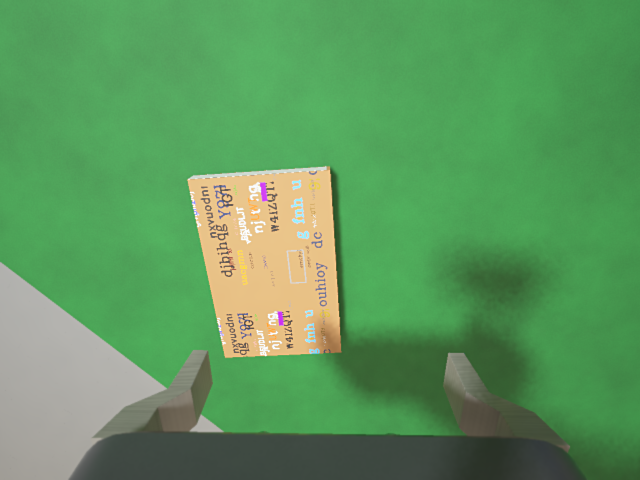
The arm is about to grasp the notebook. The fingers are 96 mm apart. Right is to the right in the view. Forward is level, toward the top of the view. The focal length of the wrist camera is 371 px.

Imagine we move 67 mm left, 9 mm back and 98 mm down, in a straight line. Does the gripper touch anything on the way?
No.

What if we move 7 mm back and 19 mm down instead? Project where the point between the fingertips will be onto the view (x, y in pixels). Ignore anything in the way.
(327, 352)

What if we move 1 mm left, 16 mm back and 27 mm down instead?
(324, 355)

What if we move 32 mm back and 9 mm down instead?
(326, 409)
